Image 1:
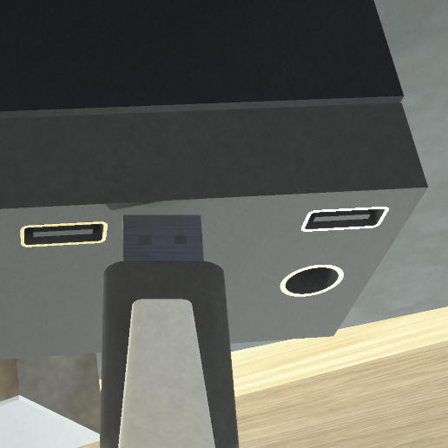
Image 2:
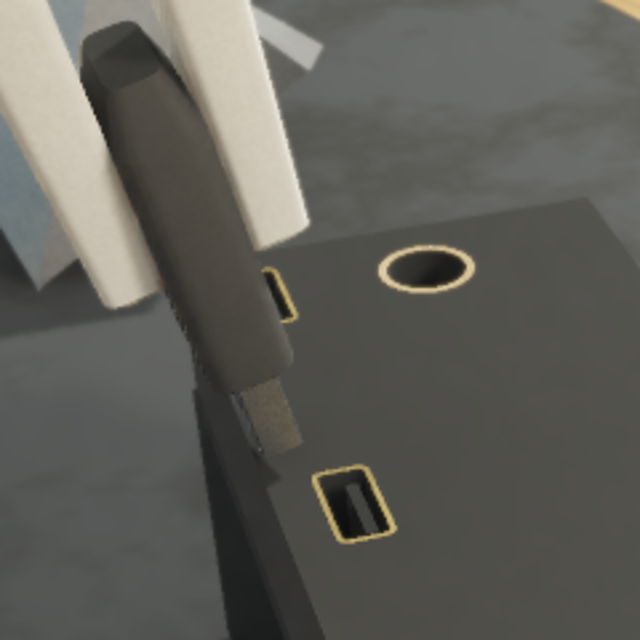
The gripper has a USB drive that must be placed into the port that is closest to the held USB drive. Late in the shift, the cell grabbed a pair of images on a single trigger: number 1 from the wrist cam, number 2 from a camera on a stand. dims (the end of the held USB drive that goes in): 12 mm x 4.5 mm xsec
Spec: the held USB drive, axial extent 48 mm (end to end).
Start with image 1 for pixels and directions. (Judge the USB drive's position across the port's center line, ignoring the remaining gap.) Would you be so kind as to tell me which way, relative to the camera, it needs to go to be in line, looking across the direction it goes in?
Away from the camera
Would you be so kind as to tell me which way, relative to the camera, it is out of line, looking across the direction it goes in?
Toward the camera
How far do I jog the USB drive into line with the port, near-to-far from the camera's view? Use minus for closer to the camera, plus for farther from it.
+3.4 mm
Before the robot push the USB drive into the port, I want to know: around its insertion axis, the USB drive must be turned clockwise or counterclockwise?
Clockwise
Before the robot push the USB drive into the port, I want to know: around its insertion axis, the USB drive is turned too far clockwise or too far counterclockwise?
Too far counterclockwise
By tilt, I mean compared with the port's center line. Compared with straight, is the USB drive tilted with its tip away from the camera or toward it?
It's tilted with its tip away from the camera.
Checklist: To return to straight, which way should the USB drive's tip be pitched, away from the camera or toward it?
The tip should be pitched 14° toward the camera.
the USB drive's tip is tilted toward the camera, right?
no
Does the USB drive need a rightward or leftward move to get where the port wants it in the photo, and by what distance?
Leftward, 15.5 mm
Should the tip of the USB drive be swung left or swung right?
It should be swung left.
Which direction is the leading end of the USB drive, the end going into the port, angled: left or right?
right
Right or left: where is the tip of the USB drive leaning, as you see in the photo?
right
